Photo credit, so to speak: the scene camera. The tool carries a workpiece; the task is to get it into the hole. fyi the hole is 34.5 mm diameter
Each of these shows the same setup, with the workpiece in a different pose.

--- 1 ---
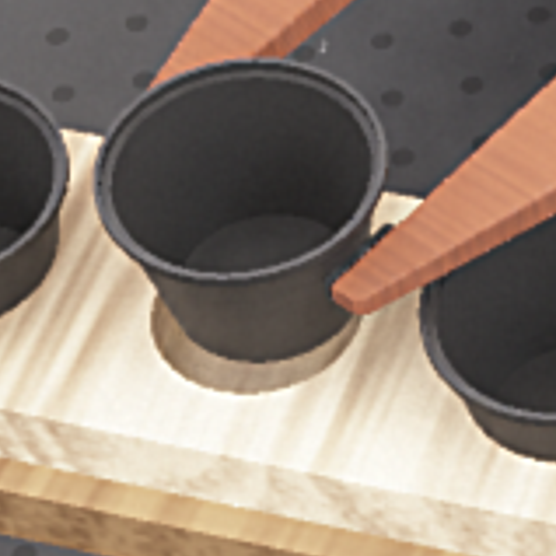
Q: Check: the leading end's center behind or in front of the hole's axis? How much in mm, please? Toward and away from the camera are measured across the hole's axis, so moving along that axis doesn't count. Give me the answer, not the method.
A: Behind, 0.1 mm

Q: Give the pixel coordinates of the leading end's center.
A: [268, 287]

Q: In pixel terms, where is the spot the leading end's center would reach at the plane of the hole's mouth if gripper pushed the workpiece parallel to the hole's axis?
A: [272, 306]

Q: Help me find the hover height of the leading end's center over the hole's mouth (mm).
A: 4.9 mm

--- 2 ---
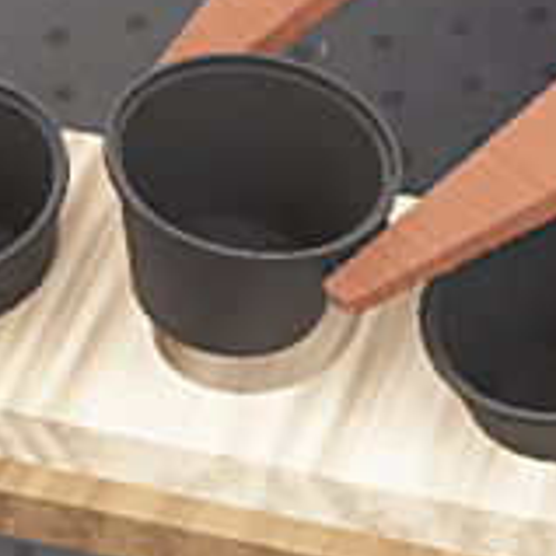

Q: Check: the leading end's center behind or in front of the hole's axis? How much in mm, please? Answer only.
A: In front, 2.2 mm

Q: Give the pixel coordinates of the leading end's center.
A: [230, 286]

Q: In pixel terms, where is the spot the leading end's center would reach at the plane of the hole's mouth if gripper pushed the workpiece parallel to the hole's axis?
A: [239, 325]

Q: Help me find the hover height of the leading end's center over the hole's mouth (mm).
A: 10.1 mm
